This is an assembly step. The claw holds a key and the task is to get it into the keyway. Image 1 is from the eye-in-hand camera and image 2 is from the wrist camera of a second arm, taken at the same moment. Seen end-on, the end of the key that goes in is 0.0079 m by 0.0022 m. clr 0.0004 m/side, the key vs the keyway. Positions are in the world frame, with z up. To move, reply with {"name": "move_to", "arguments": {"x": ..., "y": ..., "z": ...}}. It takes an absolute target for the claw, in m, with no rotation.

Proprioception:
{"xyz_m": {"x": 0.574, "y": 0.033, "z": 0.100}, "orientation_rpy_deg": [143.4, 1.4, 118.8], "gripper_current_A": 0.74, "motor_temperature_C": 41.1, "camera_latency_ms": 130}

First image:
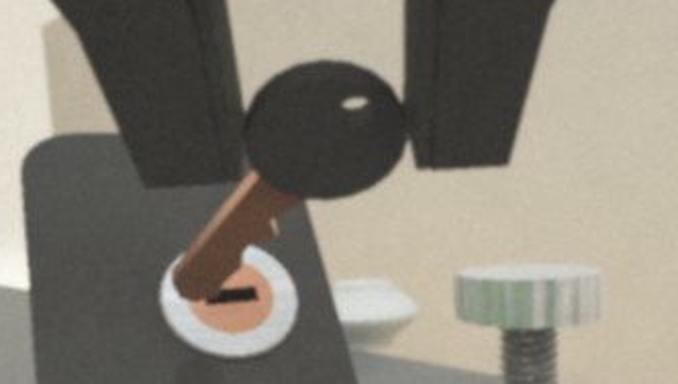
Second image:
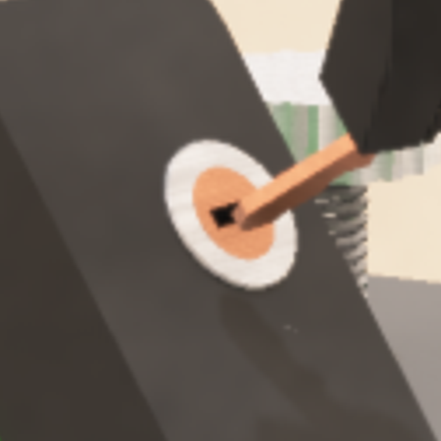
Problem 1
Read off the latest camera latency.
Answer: 130 ms
